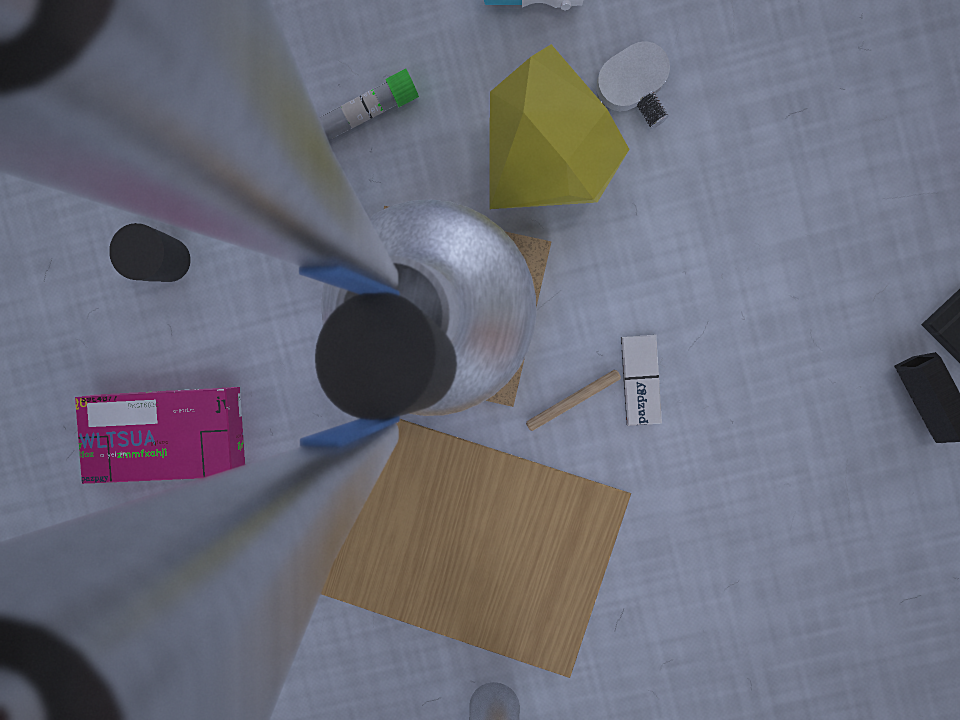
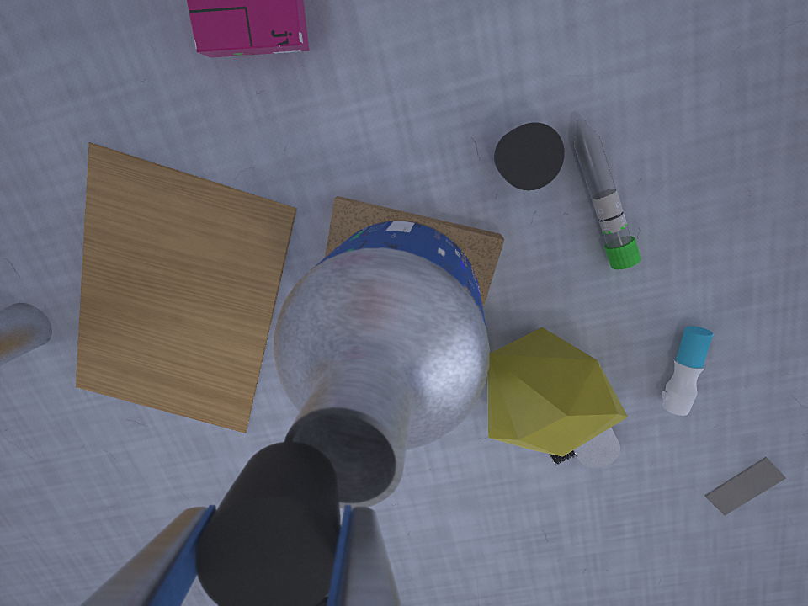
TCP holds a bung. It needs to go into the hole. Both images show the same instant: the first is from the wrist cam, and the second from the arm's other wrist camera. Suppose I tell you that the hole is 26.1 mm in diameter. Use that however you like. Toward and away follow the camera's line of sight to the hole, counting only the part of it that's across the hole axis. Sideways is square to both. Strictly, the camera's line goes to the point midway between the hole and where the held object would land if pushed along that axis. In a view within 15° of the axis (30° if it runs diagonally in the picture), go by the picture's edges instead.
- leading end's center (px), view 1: (412,365)
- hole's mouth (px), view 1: (392,314)
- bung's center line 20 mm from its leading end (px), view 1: (381,356)
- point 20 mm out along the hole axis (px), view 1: (370,316)
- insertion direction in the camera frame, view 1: [0.06, -0.11, 0.99]
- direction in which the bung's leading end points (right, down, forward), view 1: [0.21, 0.10, 0.97]
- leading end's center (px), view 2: (289,485)
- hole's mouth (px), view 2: (342,460)
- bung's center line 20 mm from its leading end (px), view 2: (273,545)
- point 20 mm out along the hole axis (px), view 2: (318,528)
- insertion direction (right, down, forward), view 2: [0.11, -0.33, 0.94]
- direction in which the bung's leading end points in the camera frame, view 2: [-0.11, -0.19, 0.98]
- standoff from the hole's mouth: 3.3 mm
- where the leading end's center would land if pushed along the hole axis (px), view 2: (293,475)
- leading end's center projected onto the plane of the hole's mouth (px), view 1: (415,363)
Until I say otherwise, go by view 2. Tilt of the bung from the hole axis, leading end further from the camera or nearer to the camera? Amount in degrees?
further, 13 degrees
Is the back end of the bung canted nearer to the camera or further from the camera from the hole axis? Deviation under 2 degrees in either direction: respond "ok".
nearer
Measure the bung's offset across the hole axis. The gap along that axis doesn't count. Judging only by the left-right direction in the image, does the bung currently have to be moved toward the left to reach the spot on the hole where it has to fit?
No
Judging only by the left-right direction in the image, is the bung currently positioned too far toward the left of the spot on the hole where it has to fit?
Yes
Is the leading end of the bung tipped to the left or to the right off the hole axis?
left
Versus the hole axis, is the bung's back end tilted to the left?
no
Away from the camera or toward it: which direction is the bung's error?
Away from the camera.
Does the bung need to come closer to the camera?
Yes.
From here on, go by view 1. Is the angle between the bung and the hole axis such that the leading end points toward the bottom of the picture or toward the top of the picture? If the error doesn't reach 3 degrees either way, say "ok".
down
